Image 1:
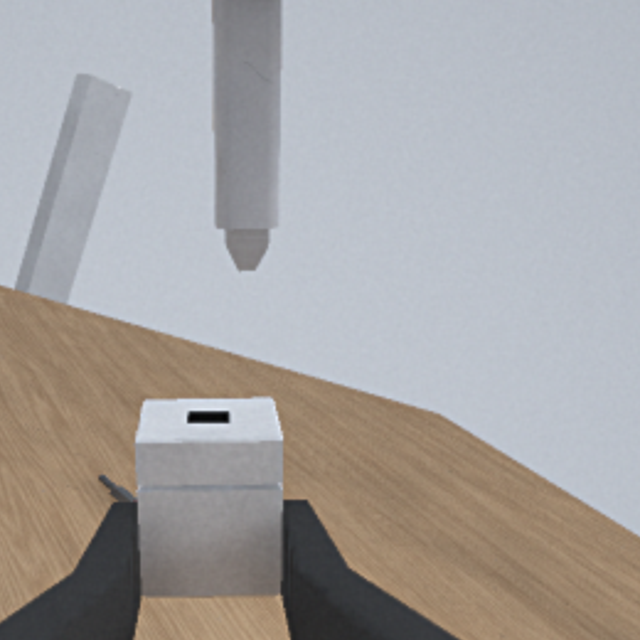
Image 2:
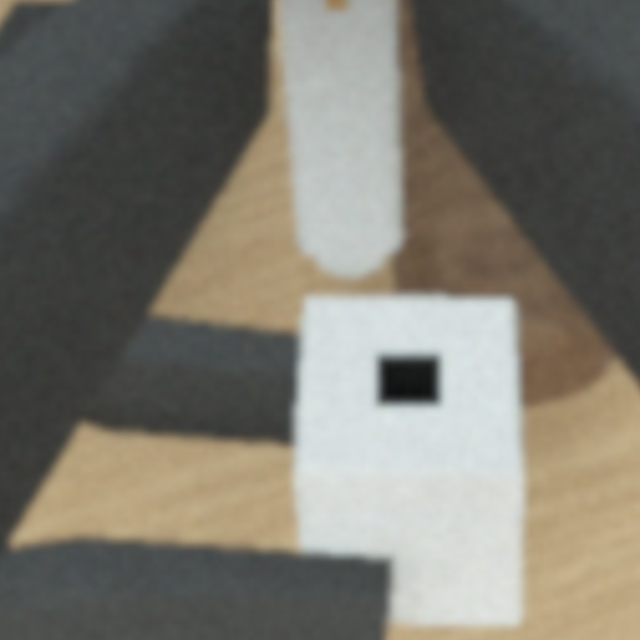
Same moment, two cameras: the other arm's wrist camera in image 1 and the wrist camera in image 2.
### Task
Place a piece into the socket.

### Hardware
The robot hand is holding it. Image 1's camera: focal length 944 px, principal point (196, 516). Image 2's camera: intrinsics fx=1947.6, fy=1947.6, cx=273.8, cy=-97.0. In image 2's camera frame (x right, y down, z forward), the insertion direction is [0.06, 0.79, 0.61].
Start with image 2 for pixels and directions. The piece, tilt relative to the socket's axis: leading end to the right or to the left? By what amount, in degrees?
0°
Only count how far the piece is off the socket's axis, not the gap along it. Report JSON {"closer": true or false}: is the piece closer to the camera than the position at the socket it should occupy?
{"closer": true}
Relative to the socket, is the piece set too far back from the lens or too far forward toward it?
Too far forward toward the lens, 4.9 mm.
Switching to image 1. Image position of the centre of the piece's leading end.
(246, 270)
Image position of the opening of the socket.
(208, 417)
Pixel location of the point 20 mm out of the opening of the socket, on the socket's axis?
(206, 272)
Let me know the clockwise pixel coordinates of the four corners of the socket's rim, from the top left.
(188, 411), (228, 411), (229, 422), (188, 423)
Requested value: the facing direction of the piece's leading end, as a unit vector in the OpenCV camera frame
[0.02, 0.92, 0.39]
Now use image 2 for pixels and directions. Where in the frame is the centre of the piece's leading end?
(352, 265)
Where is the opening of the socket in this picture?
(408, 379)
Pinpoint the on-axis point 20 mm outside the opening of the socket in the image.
(403, 226)
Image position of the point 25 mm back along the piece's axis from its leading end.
(339, 37)
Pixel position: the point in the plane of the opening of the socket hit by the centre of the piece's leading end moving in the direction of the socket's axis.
(361, 426)
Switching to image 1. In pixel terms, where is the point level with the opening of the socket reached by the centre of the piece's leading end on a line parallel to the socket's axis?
(246, 425)
